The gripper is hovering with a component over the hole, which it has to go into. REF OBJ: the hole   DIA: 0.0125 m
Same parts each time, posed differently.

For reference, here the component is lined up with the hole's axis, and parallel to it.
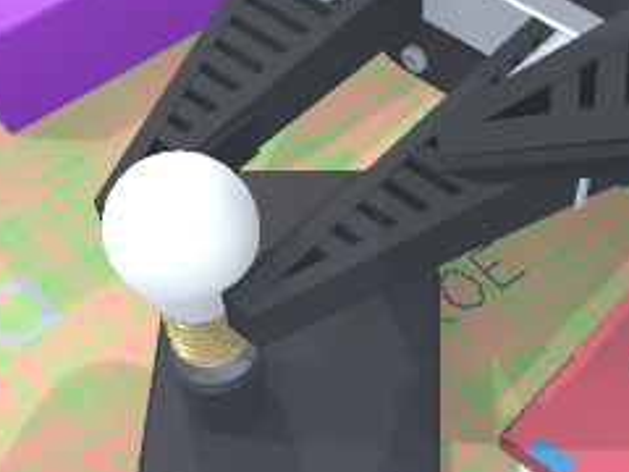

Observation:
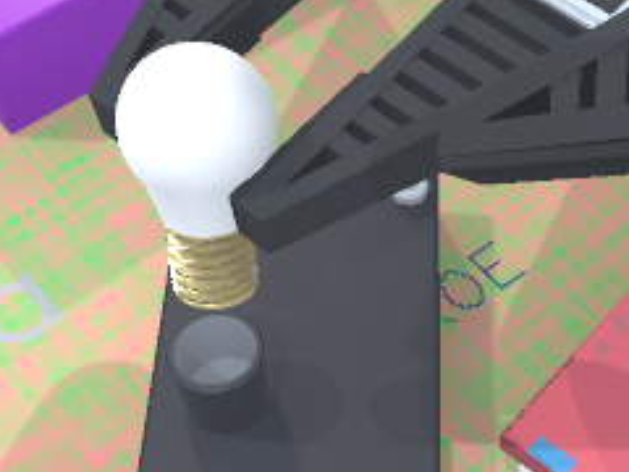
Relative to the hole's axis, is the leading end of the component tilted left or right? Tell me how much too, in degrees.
6° left
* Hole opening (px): (215, 349)
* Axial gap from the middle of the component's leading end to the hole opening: 16 mm

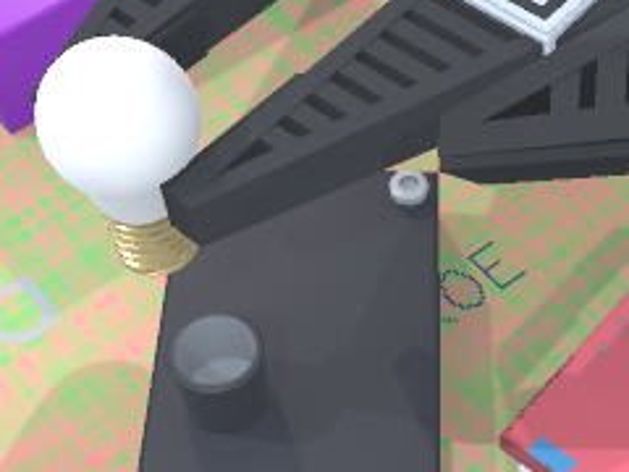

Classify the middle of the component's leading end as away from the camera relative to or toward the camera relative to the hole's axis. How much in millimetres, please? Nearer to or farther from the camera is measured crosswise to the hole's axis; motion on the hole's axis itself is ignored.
9 mm away

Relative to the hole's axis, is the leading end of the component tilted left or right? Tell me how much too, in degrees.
0°
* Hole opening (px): (215, 349)
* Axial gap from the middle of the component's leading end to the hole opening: 16 mm

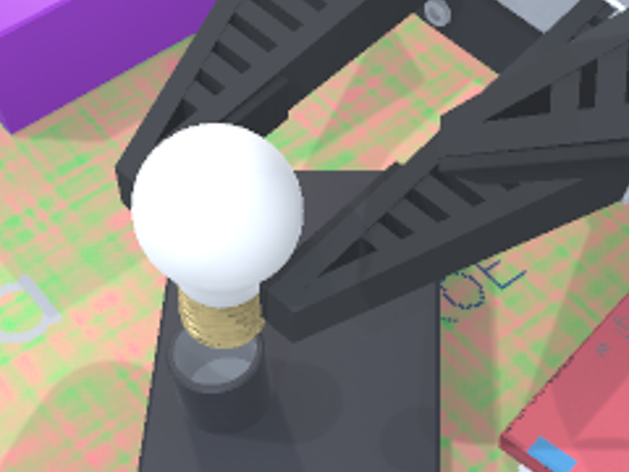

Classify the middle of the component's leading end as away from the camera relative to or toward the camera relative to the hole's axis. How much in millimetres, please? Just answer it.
5 mm toward

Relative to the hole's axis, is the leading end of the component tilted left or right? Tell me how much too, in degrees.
5° left
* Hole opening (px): (215, 349)
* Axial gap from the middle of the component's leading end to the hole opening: 16 mm
